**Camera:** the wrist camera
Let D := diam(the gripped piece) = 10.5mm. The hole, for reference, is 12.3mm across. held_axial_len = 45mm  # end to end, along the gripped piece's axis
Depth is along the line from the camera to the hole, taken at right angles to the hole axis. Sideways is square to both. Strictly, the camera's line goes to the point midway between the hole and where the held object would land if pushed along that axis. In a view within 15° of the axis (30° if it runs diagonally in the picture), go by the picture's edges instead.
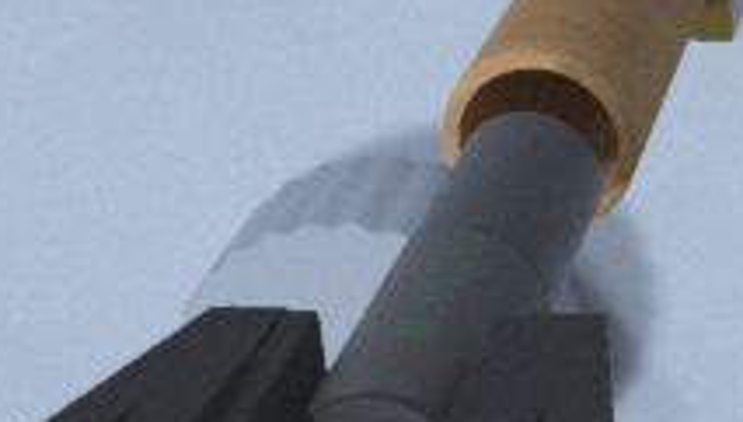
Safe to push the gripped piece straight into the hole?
Yes. It's lined up and straight, so push it straight in.
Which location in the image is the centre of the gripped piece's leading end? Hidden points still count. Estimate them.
[531, 176]
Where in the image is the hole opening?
[538, 144]
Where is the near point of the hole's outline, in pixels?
[573, 78]
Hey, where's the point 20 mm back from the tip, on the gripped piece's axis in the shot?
[472, 292]
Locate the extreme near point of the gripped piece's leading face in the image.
[560, 121]
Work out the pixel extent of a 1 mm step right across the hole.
13.5
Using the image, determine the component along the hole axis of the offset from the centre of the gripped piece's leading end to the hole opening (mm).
7
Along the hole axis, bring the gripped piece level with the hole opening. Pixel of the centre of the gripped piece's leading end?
[548, 143]
